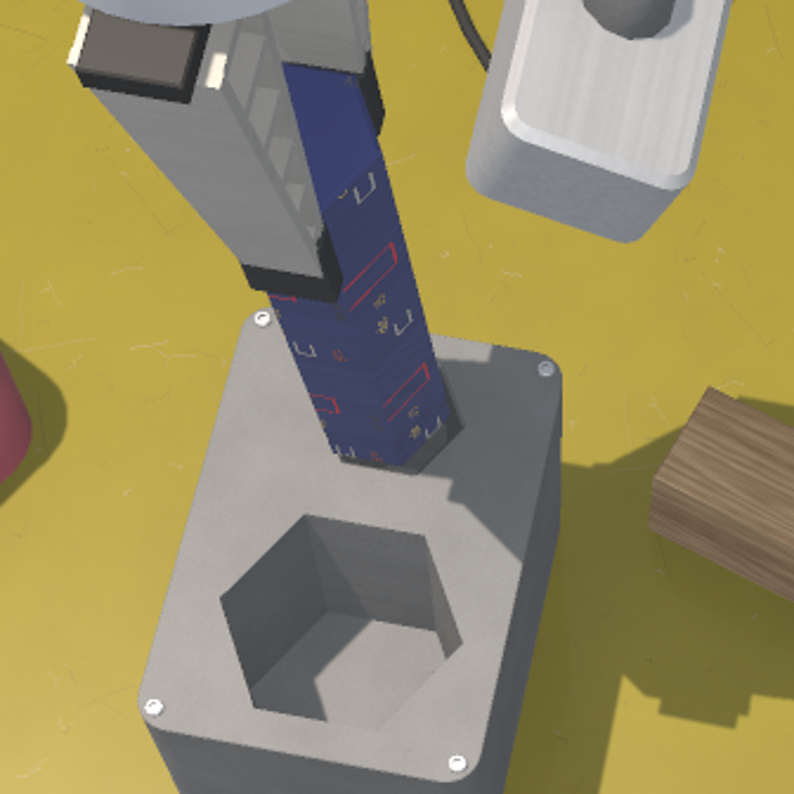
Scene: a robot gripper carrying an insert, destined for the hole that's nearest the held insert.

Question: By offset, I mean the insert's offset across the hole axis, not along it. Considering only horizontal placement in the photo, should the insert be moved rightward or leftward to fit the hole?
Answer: It should be moved rightward.
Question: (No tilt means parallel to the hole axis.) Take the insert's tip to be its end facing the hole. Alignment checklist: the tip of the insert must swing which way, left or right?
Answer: left
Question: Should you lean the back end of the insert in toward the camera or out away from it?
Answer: away
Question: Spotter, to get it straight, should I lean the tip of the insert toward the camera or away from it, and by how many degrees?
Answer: Toward the camera, 6°
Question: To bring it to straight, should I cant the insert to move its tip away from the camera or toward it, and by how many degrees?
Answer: Tip toward the camera, 6°
